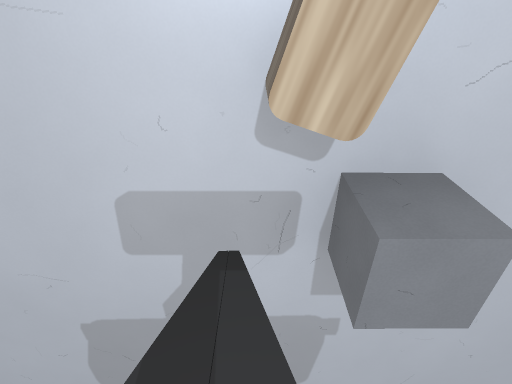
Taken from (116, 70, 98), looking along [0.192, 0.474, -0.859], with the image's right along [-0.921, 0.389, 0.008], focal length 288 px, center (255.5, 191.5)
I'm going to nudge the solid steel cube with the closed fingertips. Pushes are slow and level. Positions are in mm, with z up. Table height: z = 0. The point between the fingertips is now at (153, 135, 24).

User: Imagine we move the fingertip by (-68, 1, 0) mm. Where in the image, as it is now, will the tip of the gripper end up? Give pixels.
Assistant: (432, 204)

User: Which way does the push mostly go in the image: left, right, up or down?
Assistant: right

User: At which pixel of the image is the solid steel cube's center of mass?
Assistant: (400, 245)

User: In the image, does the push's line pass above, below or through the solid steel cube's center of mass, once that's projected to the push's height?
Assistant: Above it

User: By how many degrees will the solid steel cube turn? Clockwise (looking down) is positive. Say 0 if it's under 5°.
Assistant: 38

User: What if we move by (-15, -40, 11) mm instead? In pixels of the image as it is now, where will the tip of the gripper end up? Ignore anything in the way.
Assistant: (211, 170)

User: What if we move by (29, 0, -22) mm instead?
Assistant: (174, 247)
